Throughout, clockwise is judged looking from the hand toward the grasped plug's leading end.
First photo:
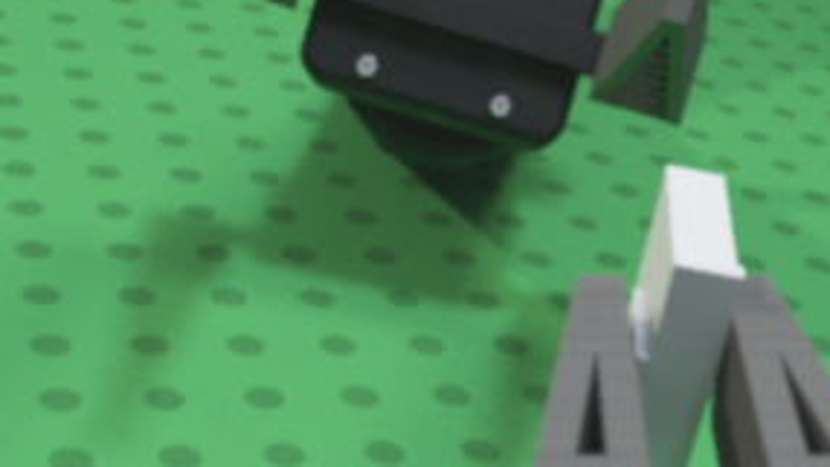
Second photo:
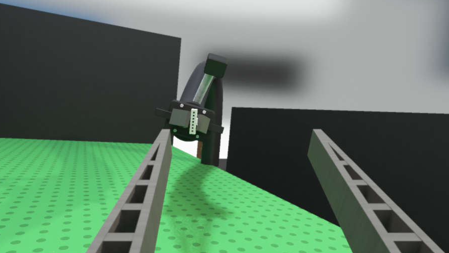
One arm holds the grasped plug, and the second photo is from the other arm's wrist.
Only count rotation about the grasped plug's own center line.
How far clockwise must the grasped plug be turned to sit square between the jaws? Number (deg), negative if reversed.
-11
